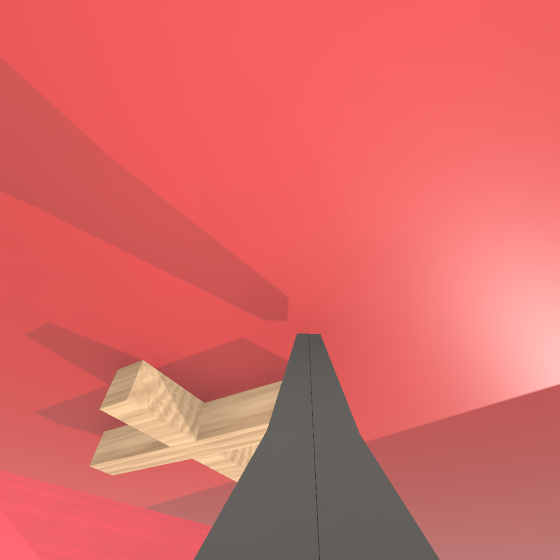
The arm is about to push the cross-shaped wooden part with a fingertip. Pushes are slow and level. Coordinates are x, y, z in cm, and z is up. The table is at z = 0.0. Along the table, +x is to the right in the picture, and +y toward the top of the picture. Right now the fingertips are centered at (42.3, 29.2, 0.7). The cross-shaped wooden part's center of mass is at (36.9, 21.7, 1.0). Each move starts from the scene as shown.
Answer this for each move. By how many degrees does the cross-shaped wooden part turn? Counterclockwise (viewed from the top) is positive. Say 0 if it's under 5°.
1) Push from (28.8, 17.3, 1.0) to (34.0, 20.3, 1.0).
0
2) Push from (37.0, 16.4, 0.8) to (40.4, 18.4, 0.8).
24
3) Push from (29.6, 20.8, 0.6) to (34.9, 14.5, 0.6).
44
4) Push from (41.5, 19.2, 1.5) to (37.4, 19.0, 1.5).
-22
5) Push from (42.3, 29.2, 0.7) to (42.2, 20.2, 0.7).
-41
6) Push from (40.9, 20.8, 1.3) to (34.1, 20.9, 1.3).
-34
